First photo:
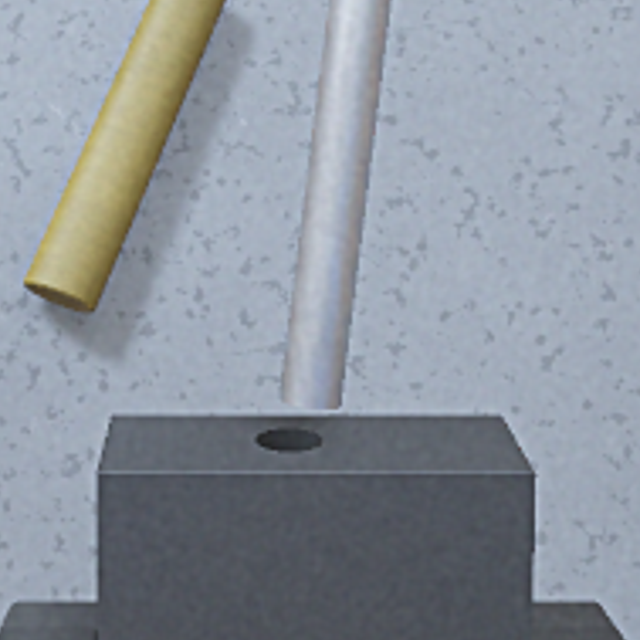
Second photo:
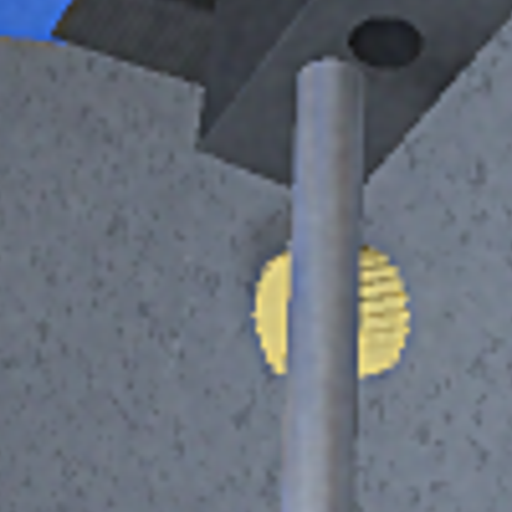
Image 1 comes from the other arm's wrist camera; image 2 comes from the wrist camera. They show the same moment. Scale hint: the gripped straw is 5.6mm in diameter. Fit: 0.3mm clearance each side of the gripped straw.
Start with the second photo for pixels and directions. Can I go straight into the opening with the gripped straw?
Not yet. Tilt the gripped straw's tail end 2° to the left and 9° toward the viewer, pivoting on its tip. Move the gripped straw 4.3 mm to the right. Then slide it straight in.
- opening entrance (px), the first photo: (289, 439)
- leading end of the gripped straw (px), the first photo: (309, 402)
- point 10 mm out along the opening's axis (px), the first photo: (289, 333)
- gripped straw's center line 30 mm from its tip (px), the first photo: (351, 67)
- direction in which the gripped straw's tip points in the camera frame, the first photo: [-0.12, 0.99, -0.01]
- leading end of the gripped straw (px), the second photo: (331, 79)
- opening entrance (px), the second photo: (386, 43)
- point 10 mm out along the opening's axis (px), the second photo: (380, 129)
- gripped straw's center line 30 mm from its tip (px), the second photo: (320, 405)
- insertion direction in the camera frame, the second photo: [0.12, -0.74, 0.66]
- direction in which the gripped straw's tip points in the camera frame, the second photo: [0.07, -0.84, 0.54]
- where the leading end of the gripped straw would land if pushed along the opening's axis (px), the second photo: (335, 37)
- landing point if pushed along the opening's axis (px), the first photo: (309, 455)
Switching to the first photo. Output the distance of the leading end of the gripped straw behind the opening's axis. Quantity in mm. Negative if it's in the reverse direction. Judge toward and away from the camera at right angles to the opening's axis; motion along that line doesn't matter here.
-3.9
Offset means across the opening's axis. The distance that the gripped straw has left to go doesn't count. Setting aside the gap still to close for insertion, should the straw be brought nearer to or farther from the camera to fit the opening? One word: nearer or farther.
farther
